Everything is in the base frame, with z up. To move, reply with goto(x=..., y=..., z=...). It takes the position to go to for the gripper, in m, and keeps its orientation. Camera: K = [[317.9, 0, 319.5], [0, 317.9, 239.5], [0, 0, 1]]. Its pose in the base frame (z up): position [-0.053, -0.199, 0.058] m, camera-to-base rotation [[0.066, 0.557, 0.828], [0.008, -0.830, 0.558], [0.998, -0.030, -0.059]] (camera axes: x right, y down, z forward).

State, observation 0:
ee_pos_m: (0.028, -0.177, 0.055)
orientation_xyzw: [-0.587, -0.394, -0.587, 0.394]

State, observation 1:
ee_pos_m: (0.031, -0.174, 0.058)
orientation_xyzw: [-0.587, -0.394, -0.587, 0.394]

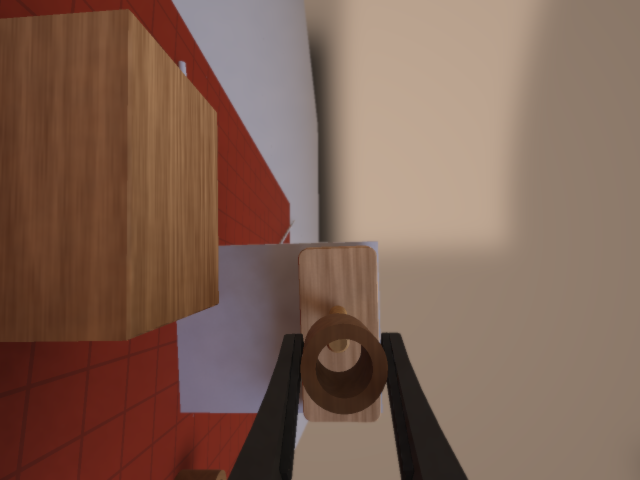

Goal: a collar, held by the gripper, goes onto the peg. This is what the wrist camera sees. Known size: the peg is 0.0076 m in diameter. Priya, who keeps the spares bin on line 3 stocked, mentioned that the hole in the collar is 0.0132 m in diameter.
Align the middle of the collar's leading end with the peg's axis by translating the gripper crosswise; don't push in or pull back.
goto(x=0.032, y=-0.175, z=0.058)
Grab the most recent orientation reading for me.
[-0.587, -0.394, -0.587, 0.394]
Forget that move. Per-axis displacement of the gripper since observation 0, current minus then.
(0.003, 0.003, 0.003)
